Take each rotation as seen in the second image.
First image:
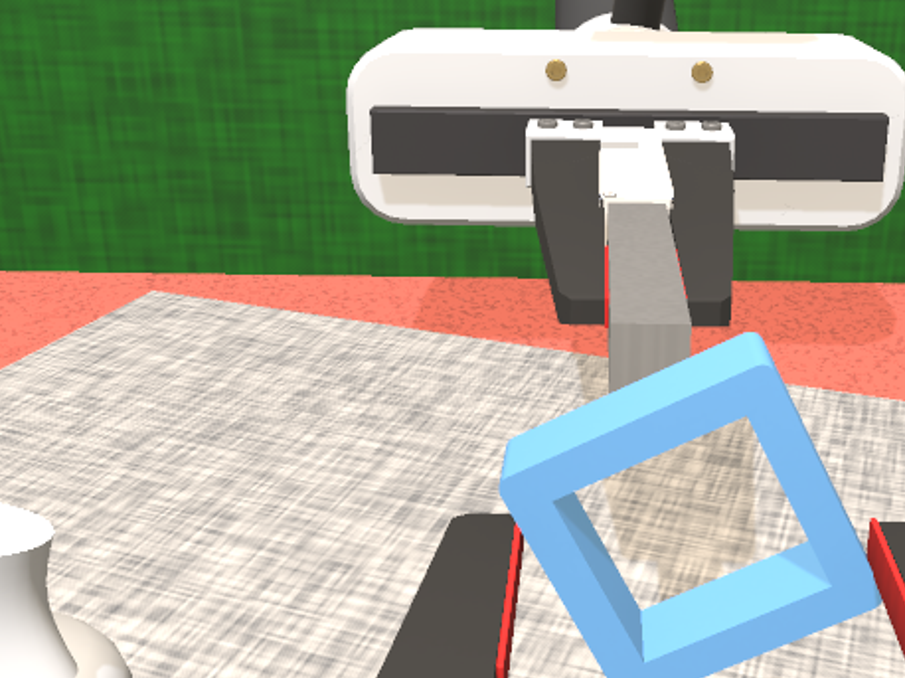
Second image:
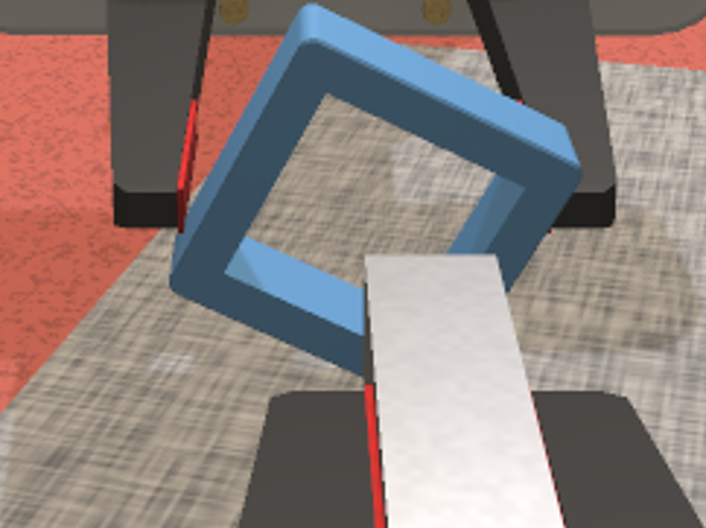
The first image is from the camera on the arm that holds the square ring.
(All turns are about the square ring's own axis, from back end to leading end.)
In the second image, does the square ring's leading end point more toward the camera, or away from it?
toward

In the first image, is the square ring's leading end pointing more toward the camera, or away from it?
away

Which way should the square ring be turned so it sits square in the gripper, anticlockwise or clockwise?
anticlockwise
